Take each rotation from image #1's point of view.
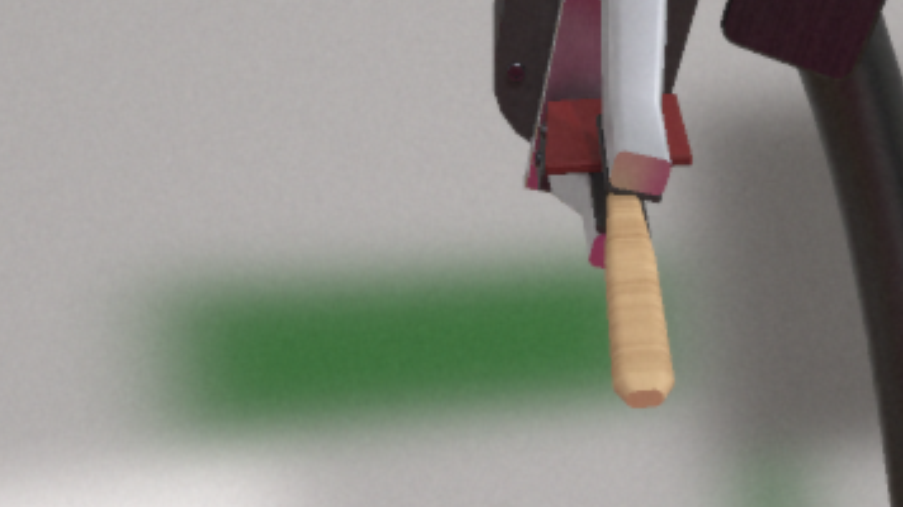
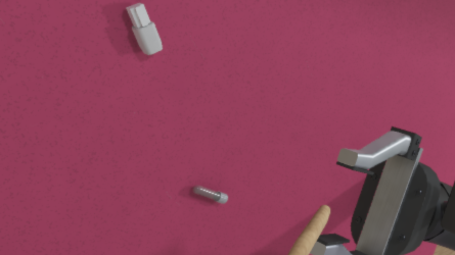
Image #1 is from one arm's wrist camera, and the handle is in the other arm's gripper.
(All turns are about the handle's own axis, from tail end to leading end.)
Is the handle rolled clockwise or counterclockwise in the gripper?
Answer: counterclockwise
